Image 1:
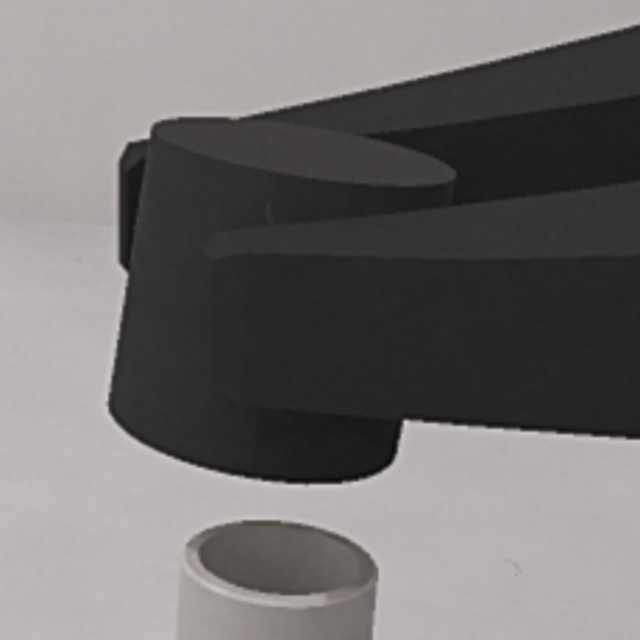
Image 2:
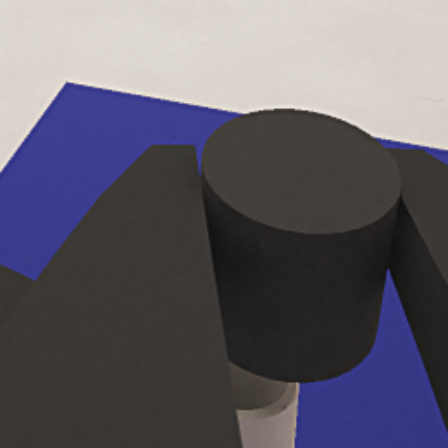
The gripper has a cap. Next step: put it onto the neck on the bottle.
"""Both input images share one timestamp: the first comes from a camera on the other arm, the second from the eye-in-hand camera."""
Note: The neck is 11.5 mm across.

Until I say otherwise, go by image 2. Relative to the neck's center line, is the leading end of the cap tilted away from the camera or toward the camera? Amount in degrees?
away, 7°

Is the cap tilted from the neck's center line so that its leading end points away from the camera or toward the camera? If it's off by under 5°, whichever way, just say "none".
away

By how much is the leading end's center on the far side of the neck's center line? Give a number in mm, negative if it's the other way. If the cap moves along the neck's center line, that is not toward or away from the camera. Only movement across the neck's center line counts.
2

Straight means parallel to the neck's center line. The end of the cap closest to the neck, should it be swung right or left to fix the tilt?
It should be swung right.

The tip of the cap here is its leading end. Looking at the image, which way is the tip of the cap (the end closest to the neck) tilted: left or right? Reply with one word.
left

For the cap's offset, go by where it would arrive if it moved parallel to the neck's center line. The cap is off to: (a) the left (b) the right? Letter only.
b
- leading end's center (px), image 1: [249, 430]
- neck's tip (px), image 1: [278, 559]
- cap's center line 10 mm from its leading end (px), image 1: [279, 270]
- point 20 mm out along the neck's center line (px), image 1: [302, 232]
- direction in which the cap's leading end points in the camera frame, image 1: [-0.12, 0.95, 0.30]
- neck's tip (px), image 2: [238, 373]
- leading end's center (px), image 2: [283, 311]
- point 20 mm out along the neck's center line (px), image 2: [248, 194]
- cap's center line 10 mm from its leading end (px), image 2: [292, 230]
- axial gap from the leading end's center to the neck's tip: 7 mm
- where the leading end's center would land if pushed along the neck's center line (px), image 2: [279, 367]
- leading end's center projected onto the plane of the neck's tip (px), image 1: [243, 531]

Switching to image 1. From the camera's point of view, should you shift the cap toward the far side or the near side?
The near side

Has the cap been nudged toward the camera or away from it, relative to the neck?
Away from it
